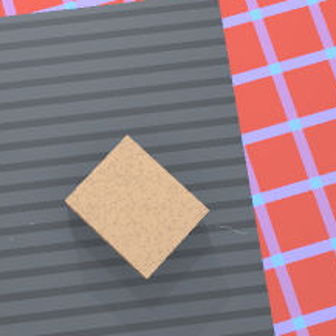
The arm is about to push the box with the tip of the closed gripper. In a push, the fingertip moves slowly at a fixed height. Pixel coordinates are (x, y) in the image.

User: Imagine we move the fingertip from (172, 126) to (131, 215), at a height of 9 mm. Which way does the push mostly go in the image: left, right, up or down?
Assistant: down

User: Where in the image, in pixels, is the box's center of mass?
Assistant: (135, 207)

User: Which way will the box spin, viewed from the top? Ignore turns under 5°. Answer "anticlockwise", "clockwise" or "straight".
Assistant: straight
